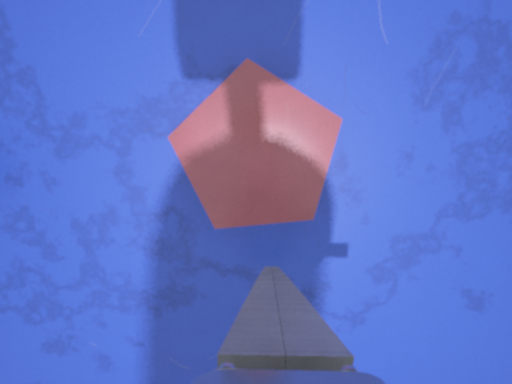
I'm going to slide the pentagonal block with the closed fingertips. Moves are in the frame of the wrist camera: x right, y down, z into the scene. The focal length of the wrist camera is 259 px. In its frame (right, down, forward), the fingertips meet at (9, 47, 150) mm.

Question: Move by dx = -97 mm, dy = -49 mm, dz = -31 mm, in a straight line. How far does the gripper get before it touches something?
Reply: All the way

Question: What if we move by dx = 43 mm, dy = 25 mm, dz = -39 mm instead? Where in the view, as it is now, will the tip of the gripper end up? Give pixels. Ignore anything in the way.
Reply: (377, 359)

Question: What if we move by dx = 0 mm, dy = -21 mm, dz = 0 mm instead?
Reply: (271, 235)
